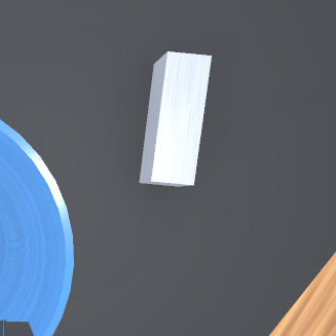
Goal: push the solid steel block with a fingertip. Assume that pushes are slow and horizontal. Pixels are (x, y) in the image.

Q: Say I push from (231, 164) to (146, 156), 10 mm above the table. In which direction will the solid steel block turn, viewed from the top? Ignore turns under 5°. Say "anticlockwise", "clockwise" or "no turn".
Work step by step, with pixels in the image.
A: In the image, it goes mostly left.
The center of mass is at (173, 123).
The push's line passes below the center of mass.
Pushing left, below the center of mass, turns it clockwise.
Answer: clockwise
